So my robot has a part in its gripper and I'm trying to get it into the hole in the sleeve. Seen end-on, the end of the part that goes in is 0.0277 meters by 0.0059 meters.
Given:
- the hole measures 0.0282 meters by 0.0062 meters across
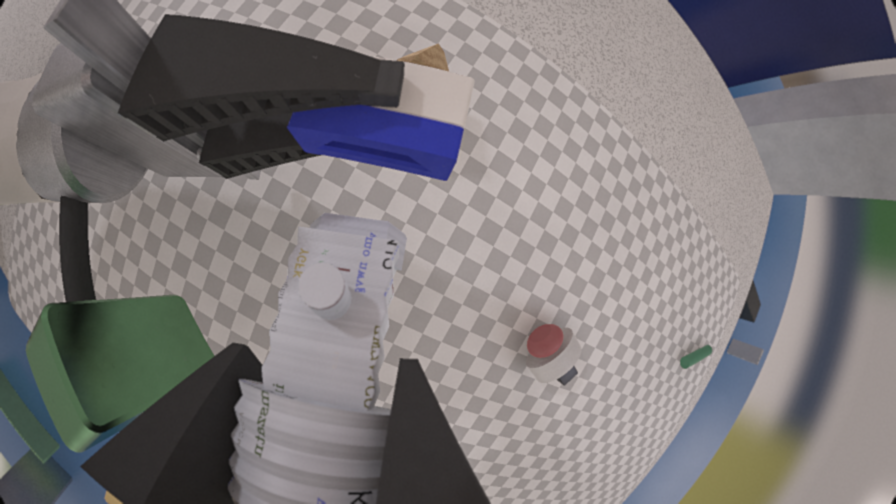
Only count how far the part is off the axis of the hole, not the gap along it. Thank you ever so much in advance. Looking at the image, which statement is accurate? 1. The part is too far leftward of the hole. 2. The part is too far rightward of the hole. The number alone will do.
2
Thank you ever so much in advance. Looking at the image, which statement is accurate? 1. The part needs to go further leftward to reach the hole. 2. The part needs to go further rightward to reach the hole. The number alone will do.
1
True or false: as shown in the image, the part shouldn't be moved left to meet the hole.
False
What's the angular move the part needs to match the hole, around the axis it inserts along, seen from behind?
3 degrees clockwise
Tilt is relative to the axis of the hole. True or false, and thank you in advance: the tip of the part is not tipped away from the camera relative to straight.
False
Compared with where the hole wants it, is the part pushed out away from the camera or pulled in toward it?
Pushed out
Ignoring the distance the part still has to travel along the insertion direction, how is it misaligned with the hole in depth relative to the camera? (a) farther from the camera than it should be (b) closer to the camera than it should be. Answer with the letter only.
a
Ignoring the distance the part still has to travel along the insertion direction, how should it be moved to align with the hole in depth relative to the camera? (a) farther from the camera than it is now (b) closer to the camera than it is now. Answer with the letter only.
b
